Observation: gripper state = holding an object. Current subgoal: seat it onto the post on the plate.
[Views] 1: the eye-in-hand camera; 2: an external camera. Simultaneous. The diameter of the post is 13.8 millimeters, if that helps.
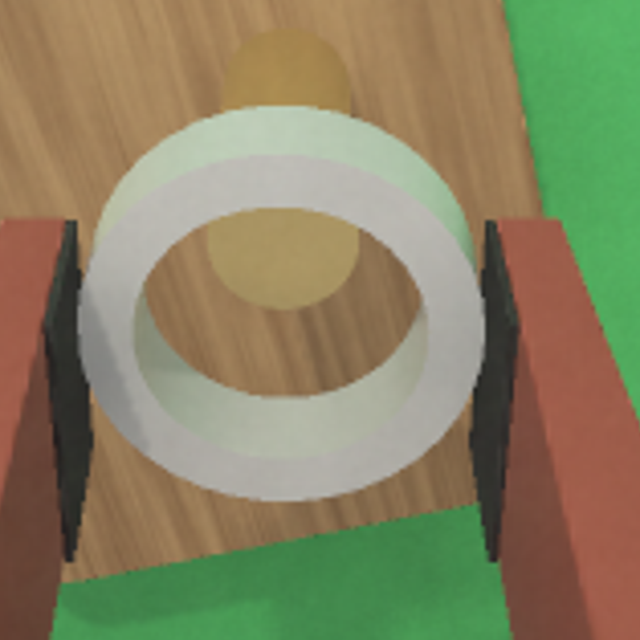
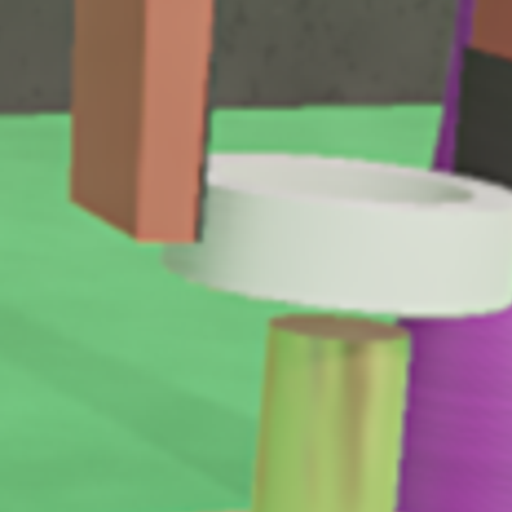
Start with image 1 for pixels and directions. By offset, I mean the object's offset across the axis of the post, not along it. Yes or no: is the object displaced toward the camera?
No
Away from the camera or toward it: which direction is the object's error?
Away from the camera.
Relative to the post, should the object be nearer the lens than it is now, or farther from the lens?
Nearer
